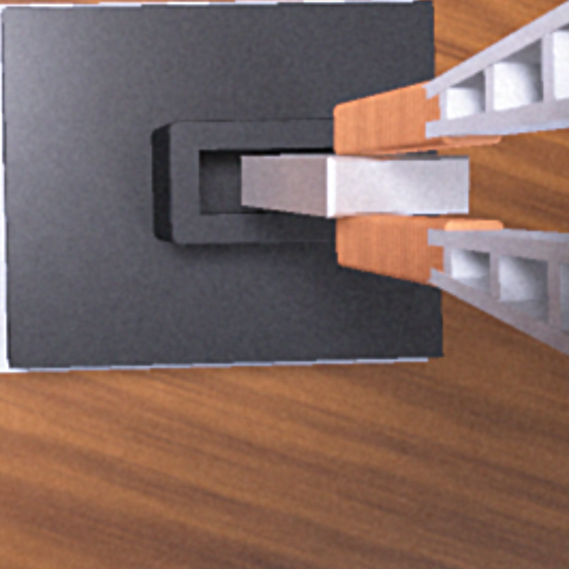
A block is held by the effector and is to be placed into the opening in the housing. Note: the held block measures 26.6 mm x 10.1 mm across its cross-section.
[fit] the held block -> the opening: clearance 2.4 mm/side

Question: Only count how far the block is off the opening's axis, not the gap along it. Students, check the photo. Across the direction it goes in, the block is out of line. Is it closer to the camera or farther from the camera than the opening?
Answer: Farther
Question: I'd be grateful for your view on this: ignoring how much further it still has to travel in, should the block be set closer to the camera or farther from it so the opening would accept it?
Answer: closer
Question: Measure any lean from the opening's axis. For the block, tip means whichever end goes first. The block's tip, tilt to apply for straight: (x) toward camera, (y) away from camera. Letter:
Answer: y
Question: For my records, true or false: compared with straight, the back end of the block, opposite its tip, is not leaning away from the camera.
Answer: False
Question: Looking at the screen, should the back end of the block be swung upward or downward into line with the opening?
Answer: upward
